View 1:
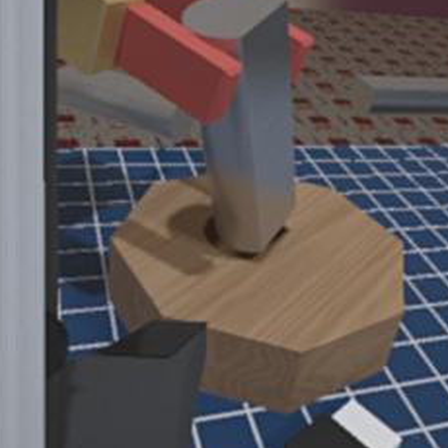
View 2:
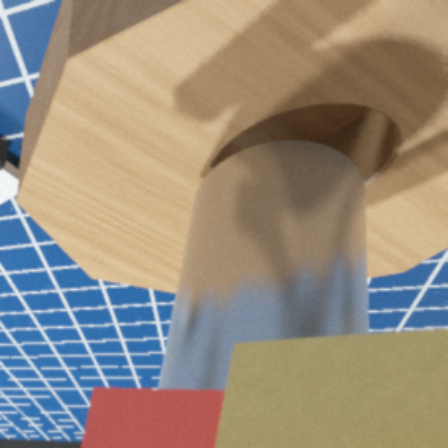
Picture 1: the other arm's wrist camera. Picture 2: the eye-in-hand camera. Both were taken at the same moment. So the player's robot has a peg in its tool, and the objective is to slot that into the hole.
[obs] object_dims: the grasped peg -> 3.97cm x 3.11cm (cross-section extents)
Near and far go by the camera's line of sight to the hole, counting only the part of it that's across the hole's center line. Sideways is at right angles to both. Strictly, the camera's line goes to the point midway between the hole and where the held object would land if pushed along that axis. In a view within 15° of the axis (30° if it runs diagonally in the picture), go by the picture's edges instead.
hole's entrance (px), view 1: (248, 232)
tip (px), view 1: (258, 221)
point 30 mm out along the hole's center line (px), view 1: (257, 178)
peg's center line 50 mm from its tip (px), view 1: (249, 132)
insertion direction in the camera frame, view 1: [-0.15, 0.86, 0.49]
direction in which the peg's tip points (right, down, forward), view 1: [0.07, 0.76, 0.64]
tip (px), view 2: (273, 206)
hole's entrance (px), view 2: (297, 167)
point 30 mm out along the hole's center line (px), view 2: (303, 266)
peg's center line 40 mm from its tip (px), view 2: (262, 321)
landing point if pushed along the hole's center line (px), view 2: (271, 174)
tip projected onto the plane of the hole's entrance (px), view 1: (255, 239)

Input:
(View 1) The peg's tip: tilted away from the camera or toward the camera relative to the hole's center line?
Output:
away

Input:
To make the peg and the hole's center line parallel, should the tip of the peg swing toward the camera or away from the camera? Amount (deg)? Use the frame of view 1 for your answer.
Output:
toward, 12°

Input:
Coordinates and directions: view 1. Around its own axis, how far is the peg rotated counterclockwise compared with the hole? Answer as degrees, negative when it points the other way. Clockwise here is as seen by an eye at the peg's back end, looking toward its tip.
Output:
+5

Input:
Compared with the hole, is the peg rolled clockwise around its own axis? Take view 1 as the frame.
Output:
no

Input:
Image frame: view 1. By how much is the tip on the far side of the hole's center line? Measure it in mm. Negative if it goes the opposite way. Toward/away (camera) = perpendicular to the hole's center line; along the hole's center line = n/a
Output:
-5

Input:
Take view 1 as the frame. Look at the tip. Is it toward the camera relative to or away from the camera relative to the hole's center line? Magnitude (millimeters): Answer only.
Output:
toward, 5 mm

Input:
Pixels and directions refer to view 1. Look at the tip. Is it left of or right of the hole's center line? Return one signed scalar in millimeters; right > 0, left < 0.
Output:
+4

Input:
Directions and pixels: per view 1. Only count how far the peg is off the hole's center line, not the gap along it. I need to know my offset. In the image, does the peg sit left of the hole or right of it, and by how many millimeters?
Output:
Right of it, 4 mm

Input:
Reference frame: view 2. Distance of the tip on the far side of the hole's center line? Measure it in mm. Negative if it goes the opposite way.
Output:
+1

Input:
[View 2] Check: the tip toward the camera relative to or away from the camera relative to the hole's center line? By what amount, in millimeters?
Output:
away, 1 mm

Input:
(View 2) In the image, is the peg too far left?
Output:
Yes

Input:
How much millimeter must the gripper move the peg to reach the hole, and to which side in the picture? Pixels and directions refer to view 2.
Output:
6 mm to the right
